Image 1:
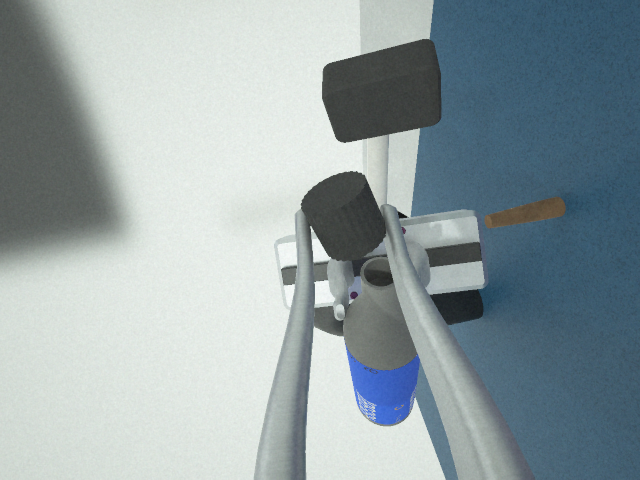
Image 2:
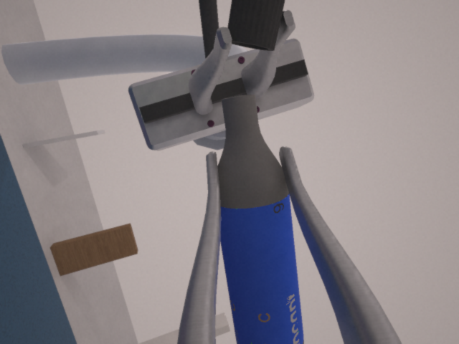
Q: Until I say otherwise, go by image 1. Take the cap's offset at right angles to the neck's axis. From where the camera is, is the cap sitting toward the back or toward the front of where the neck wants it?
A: front

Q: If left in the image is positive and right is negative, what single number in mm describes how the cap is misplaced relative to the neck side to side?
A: +6.8 mm

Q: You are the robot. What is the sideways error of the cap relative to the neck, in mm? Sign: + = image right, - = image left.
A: -6.8 mm

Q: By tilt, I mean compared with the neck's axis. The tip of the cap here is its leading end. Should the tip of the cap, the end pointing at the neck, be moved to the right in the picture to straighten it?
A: No

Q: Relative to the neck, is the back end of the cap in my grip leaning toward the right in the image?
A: No

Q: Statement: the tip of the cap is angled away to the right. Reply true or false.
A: true

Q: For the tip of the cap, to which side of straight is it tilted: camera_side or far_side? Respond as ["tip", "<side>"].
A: ["tip", "camera_side"]
